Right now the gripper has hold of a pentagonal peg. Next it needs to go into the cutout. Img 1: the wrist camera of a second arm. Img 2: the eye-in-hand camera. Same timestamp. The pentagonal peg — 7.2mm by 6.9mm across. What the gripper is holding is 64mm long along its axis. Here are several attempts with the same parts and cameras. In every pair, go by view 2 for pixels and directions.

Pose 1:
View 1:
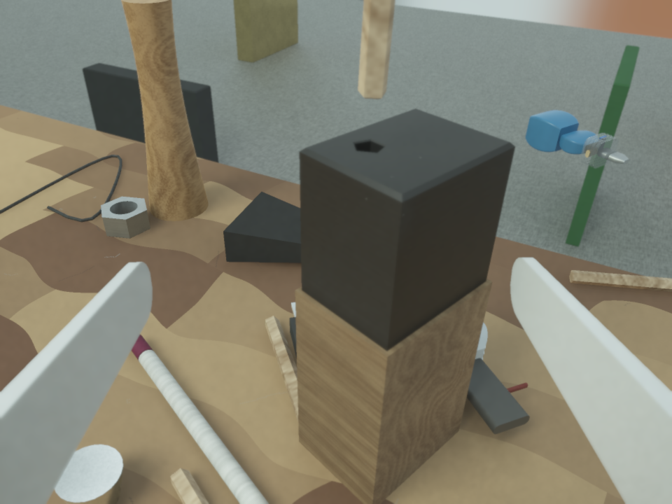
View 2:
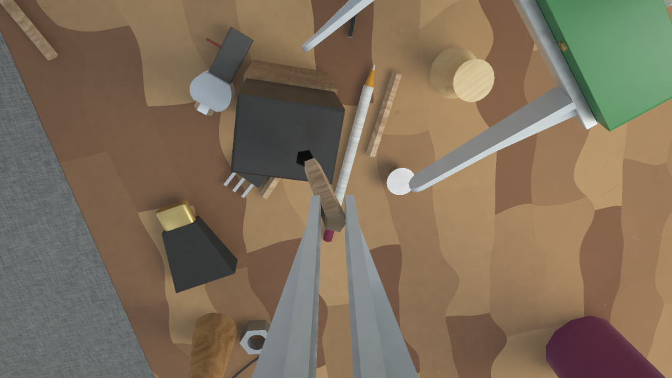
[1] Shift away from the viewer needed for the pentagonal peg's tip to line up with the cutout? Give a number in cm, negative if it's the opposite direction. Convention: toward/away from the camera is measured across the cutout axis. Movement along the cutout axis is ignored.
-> +0.14
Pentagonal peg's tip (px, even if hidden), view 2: (311, 165)
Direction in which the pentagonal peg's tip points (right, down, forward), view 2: [-0.16, -0.31, 0.94]

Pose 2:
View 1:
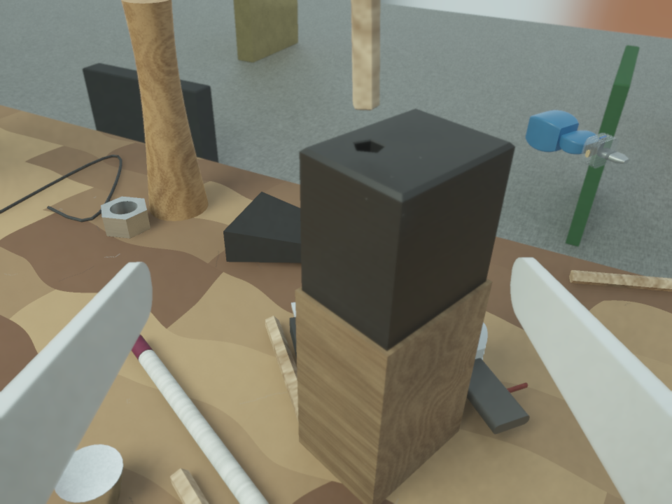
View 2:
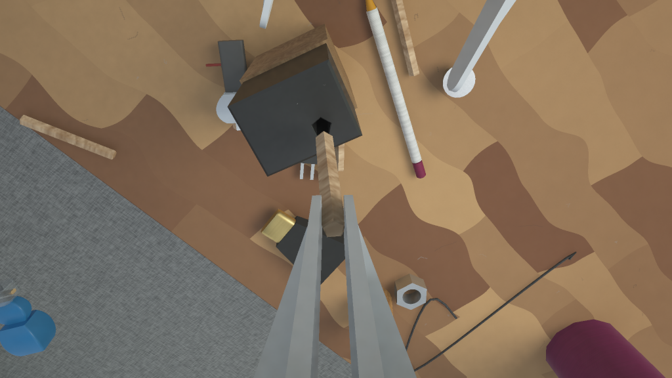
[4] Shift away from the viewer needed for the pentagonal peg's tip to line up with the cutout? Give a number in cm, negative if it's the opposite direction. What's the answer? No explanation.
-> -0.17
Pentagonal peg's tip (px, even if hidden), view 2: (324, 138)
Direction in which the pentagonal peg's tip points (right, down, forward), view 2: [-0.07, -0.52, 0.85]

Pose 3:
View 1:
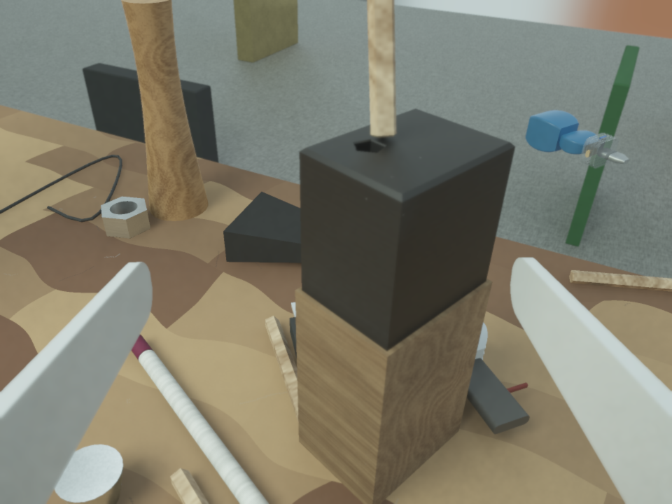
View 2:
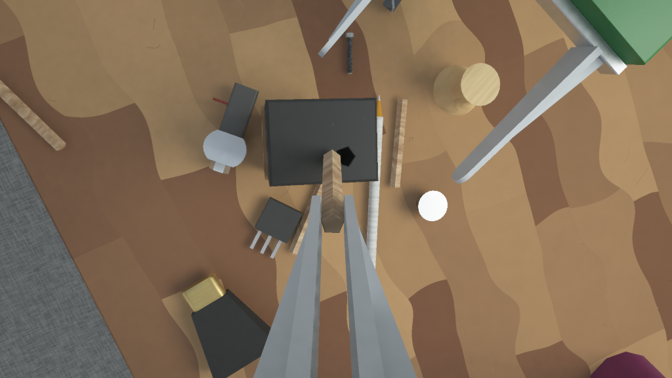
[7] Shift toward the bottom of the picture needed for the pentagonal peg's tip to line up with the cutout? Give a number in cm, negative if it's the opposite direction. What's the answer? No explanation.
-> -0.03
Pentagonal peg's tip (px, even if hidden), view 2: (331, 157)
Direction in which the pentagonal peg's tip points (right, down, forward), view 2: [-0.01, -0.38, 0.93]

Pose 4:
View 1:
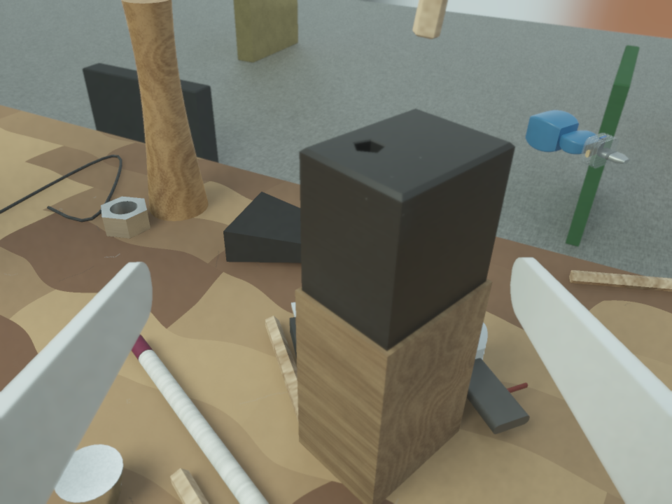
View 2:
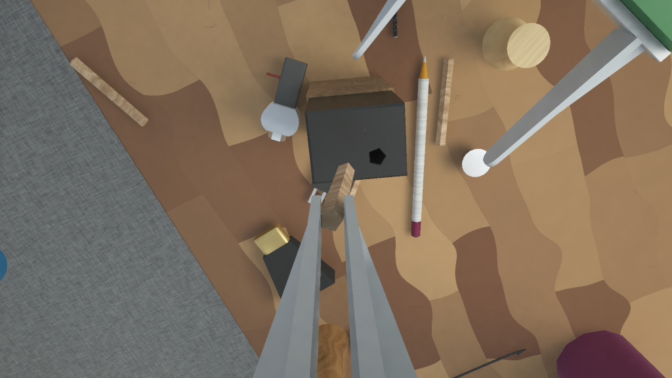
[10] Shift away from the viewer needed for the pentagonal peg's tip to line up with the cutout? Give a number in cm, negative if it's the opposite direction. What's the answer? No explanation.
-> +0.54
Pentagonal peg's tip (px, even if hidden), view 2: (346, 170)
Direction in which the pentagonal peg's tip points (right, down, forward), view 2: [0.09, -0.27, 0.96]

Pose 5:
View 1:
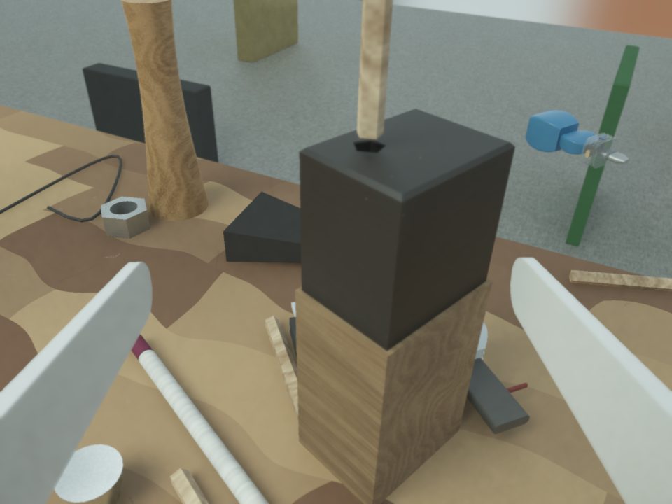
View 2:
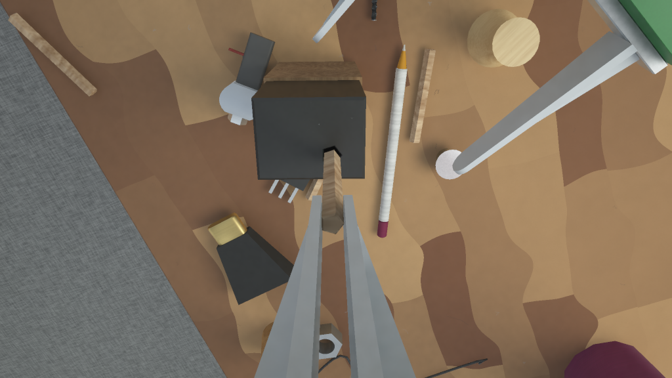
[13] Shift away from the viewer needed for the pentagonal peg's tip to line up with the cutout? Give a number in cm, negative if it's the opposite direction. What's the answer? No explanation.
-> 0.00
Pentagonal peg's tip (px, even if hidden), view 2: (331, 157)
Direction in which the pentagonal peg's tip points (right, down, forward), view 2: [-0.01, -0.38, 0.93]

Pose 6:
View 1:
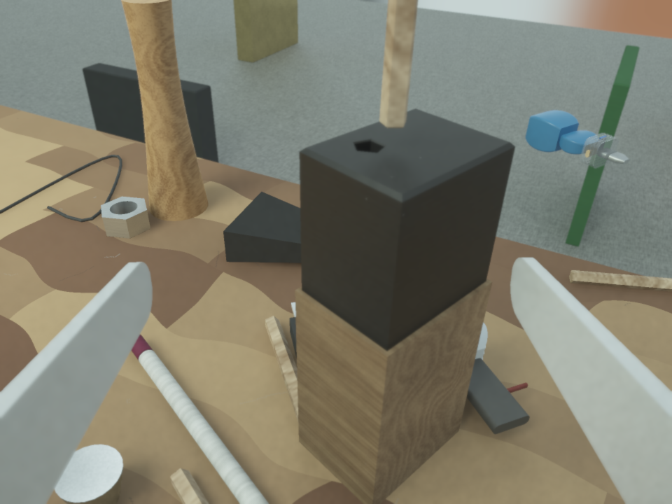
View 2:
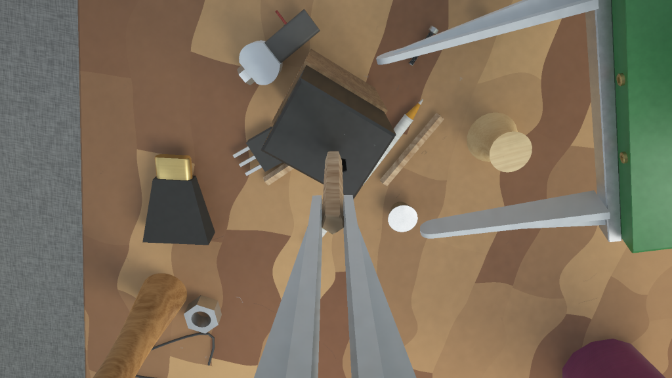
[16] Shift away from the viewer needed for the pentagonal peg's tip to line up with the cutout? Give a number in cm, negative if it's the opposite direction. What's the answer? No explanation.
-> +0.59
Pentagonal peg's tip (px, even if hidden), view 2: (333, 157)
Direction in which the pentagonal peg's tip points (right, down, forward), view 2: [0.00, -0.37, 0.93]
